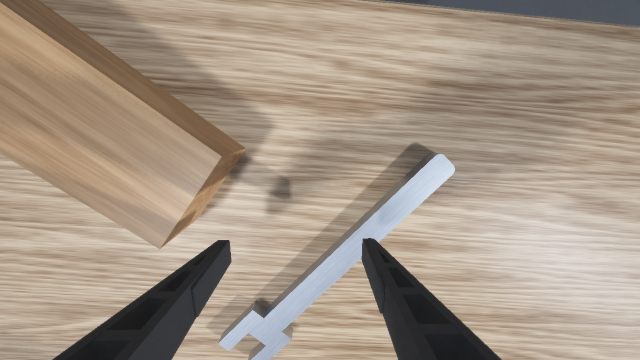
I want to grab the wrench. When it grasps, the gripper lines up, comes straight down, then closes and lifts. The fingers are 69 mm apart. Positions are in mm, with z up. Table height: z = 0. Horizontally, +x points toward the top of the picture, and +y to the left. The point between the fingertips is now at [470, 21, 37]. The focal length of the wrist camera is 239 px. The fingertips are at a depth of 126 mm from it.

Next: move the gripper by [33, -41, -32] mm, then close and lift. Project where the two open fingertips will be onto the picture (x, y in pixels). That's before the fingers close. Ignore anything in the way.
[308, 175] and [417, 175]

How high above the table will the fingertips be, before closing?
5 mm

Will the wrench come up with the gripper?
No
